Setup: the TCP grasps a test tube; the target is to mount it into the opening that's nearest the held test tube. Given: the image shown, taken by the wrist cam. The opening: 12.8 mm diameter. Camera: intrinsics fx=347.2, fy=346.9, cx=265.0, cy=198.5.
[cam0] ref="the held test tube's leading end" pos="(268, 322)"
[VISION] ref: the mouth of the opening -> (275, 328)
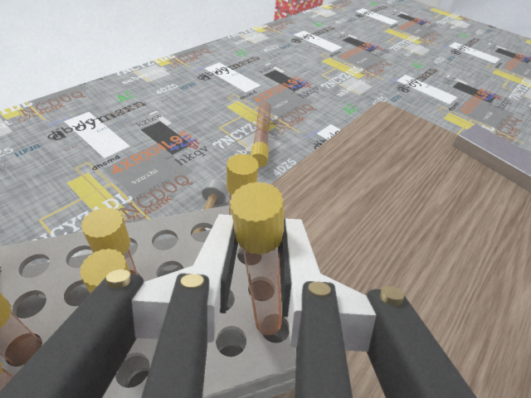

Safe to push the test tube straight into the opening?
Not yet. Swing the test tube's tail end 7° right and 2° away from the camera, pivoting on its bottom. Move the test tube 3.3 mm right and 0.6 mm towards the camera. Then slide it straight in.
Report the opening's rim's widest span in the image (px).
30
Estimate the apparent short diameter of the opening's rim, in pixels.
28
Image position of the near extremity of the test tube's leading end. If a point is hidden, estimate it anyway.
(265, 334)
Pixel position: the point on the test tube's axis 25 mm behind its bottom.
(265, 295)
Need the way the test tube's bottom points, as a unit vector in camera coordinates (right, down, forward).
[0.05, 0.68, 0.74]
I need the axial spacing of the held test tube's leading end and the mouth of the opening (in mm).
1.8
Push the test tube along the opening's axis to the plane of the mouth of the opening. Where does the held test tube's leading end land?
(268, 324)
